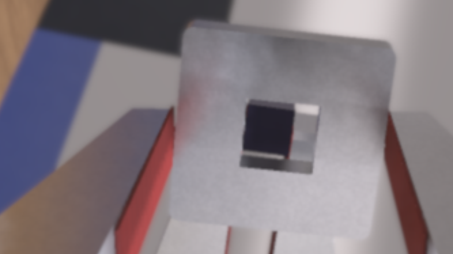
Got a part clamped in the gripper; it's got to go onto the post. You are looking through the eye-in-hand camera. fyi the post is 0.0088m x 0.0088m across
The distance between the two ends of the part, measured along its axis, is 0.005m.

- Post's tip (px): (268, 130)
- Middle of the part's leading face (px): (280, 125)
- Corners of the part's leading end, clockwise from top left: (188, 18), (394, 40), (366, 225), (173, 204)
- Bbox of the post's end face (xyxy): [241, 103, 295, 157]
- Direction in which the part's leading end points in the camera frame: [0.01, -0.22, 0.98]
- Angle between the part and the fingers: 0 degrees
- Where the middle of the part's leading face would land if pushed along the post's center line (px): (280, 120)

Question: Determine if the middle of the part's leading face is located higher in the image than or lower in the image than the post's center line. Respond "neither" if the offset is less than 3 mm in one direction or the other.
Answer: neither

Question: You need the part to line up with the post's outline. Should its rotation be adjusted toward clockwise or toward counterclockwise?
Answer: It should be adjusted toward clockwise.

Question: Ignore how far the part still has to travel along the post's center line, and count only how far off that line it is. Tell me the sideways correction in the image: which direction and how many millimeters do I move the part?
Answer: Left, 2.2 mm

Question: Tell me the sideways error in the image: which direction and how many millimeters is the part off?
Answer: Right, 2.2 mm

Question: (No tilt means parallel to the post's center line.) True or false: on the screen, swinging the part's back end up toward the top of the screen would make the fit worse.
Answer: False

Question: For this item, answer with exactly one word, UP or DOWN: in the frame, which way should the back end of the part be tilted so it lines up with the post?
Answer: UP

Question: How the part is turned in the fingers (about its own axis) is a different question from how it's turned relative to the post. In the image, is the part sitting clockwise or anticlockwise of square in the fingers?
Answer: clockwise

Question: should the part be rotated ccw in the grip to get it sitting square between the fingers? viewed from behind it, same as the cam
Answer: yes
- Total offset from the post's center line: 2.9 mm
